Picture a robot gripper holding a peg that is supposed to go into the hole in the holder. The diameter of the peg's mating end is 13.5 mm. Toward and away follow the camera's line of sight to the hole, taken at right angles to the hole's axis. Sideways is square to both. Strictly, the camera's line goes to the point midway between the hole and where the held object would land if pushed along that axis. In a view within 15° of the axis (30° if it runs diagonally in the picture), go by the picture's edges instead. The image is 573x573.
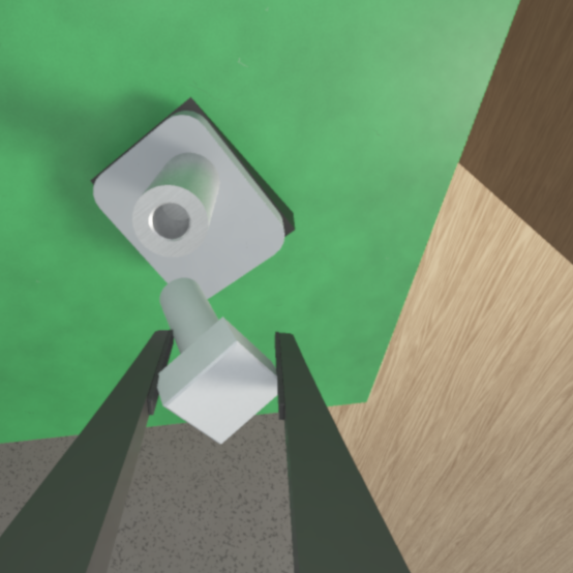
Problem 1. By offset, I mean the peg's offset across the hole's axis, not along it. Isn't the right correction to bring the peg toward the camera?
Yes
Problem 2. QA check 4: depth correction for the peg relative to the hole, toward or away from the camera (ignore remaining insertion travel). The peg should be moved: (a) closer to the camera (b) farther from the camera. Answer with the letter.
a
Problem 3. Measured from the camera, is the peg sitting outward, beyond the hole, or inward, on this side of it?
Outward
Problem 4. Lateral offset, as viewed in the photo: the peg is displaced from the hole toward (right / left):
Right
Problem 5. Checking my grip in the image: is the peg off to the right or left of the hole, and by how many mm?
Right, 12.5 mm
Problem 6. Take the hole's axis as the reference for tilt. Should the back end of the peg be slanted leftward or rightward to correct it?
It should be slanted leftward.
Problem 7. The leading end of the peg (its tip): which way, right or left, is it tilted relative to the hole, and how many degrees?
Left, 23.1°
